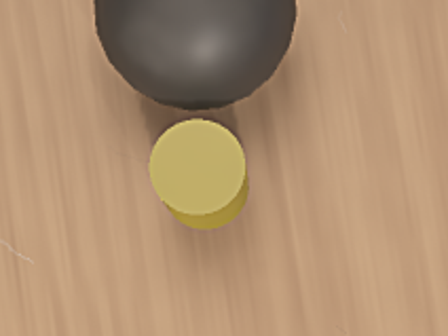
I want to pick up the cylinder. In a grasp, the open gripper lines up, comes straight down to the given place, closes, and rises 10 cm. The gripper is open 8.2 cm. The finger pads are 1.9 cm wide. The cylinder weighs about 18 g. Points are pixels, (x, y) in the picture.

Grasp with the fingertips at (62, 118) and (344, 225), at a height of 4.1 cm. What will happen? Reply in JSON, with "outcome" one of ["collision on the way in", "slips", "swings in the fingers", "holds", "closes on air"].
{"outcome": "closes on air"}
